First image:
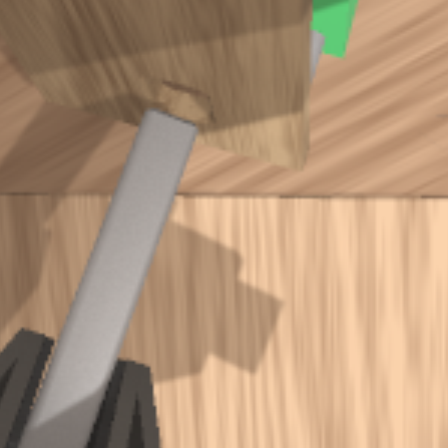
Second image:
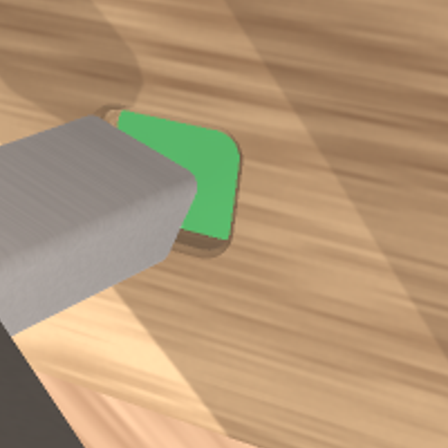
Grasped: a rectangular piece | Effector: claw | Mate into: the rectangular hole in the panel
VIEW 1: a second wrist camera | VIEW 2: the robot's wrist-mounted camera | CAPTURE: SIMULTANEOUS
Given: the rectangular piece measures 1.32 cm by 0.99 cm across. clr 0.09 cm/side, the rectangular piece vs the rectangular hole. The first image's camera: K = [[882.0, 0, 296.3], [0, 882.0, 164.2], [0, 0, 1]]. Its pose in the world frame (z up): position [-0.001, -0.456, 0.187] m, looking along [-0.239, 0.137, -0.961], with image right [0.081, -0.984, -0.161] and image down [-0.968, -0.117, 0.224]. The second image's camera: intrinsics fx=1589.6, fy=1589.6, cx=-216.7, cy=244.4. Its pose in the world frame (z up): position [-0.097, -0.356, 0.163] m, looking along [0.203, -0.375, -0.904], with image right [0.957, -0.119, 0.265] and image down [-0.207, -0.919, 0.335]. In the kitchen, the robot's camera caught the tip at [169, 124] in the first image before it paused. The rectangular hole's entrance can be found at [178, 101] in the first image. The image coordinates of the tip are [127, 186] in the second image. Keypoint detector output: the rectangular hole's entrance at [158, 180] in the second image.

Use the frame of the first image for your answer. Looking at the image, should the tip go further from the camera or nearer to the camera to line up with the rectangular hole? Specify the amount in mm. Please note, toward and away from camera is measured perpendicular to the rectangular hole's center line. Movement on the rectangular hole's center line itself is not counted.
nearer, 0.7 mm

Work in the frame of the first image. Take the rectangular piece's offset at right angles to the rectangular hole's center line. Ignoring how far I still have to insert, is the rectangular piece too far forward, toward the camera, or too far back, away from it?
It's too far back.

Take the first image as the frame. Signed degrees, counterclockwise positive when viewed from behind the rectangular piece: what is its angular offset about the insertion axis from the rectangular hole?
-17

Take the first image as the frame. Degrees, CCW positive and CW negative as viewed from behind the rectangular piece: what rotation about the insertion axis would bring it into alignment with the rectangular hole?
17°

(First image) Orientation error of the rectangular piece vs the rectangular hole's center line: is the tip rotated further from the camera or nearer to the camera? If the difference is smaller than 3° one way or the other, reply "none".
none

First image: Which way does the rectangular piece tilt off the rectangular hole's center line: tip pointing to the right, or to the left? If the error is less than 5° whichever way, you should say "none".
none

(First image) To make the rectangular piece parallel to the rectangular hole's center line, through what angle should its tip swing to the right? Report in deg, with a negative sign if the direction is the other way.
0
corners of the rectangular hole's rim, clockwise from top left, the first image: [141, 75], [204, 92], [213, 124], [154, 108]
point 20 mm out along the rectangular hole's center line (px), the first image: [141, 202]
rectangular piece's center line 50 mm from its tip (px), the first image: [68, 397]
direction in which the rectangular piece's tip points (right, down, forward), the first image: [0.28, -0.91, 0.32]
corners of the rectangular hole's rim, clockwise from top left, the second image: [95, 105], [239, 137], [223, 257], [83, 220]
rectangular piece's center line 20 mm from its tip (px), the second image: [8, 236]
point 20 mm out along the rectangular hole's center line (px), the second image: [44, 228]
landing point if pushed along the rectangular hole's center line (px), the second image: [152, 176]
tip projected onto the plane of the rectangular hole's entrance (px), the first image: [177, 102]
